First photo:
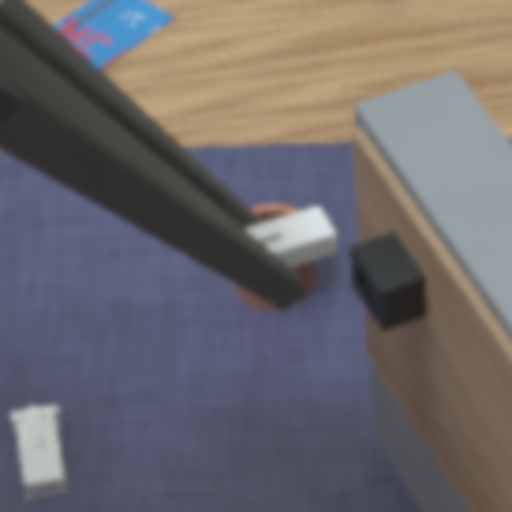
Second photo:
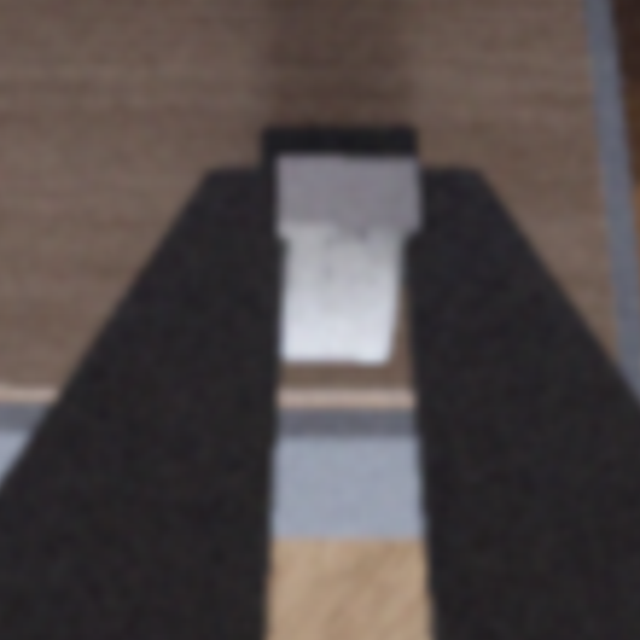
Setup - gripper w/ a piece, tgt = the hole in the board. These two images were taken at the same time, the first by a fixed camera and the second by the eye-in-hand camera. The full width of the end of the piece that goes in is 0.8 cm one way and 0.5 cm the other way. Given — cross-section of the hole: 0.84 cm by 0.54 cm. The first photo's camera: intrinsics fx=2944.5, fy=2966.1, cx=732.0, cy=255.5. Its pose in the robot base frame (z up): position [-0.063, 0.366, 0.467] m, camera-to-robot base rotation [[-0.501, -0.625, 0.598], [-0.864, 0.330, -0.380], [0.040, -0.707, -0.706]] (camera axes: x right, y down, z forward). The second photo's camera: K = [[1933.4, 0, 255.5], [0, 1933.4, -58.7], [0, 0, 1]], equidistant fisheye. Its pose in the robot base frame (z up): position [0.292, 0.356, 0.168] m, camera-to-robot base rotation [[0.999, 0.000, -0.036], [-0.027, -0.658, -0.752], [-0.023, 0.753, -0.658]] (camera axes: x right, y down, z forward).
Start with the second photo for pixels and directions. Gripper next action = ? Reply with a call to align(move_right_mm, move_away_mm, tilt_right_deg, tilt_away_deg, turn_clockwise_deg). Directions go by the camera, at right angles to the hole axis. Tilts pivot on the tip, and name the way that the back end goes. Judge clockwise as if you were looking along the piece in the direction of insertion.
align(0.2, 19.1, -2, 1, 0)

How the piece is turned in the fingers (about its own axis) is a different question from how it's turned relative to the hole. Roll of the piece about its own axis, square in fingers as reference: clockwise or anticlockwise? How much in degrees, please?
0 degrees
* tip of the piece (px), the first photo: [328, 228]
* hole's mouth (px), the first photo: [366, 289]
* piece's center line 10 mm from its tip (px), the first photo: [276, 245]
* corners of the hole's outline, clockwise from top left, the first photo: [356, 264], [375, 293], [377, 314], [357, 285]
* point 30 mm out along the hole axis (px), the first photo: [216, 345]
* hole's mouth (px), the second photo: [339, 177]
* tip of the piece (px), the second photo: [334, 332]
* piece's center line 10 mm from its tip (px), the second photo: [341, 266]
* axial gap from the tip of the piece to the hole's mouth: 6.8 mm
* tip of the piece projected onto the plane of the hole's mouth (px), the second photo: [334, 373]
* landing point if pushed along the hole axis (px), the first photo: [362, 216]
